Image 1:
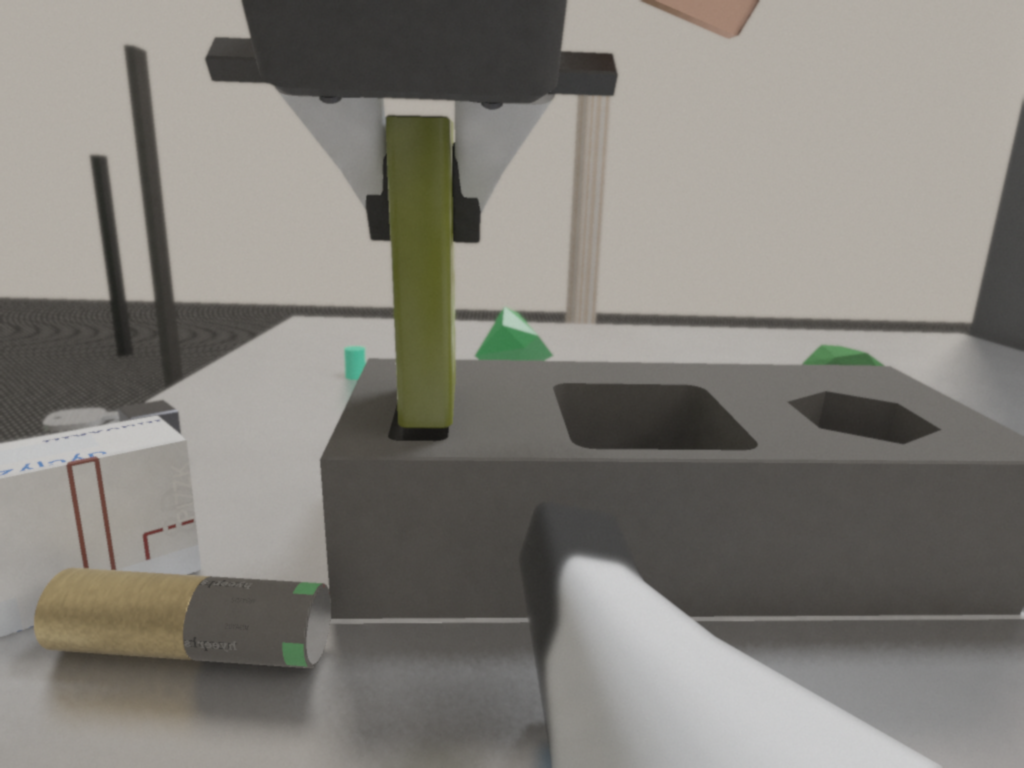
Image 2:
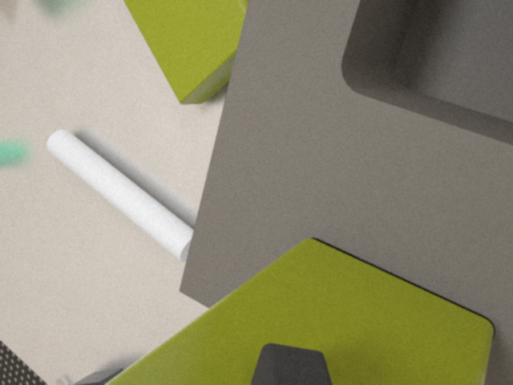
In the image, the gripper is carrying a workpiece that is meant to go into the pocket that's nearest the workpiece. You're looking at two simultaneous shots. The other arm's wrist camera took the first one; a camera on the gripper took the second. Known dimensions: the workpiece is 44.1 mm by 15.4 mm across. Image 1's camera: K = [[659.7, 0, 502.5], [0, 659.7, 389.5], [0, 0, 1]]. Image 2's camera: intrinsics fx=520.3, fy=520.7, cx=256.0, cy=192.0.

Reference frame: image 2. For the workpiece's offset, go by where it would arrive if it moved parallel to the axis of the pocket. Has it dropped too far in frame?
No
